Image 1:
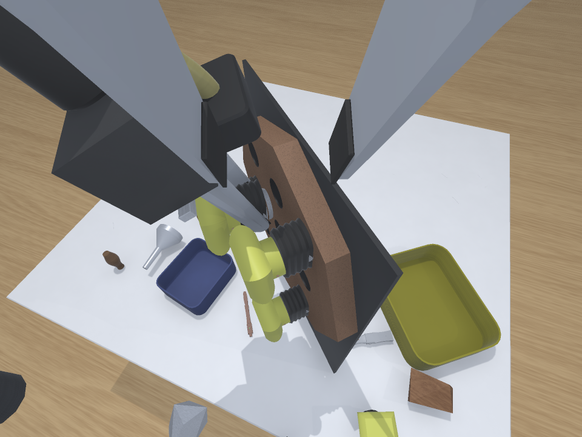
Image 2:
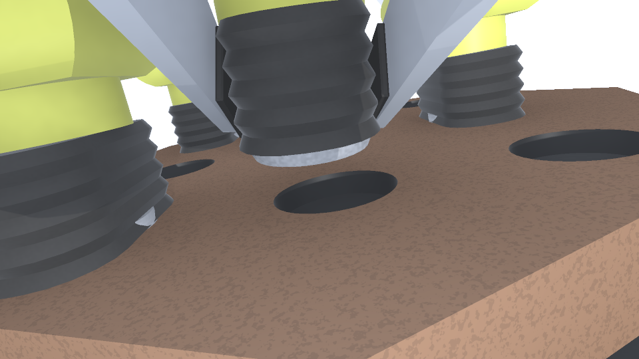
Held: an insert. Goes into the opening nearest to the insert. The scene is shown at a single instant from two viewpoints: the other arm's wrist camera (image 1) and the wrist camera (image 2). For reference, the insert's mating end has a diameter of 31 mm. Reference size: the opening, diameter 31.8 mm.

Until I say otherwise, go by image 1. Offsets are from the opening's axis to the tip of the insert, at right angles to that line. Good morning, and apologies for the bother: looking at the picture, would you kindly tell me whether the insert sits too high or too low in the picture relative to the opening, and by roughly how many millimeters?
Too low, by 6.2 mm
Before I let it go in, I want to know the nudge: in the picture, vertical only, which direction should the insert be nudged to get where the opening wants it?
Up
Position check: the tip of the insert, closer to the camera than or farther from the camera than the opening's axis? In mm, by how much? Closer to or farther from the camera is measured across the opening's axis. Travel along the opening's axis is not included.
farther, 1.7 mm
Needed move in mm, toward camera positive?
1.7 mm
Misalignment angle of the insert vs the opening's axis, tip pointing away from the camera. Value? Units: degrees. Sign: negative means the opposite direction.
2
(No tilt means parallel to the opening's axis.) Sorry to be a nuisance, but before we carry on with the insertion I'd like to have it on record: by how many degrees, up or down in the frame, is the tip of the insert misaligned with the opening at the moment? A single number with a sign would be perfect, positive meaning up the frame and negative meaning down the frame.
-4°
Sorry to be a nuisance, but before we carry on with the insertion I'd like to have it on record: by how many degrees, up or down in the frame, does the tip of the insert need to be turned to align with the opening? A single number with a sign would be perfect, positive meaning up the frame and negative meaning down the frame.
+4°
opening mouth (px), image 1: (276, 193)
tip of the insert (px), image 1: (267, 203)
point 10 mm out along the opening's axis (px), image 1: (266, 196)
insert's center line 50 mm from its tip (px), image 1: (217, 217)
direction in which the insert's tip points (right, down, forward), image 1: [0.92, -0.28, 0.26]
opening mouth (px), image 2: (334, 189)
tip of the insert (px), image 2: (311, 148)
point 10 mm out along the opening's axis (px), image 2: (327, 151)
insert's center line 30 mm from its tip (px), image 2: (293, 25)
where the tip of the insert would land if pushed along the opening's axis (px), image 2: (318, 186)
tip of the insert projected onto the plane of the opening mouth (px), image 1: (277, 199)
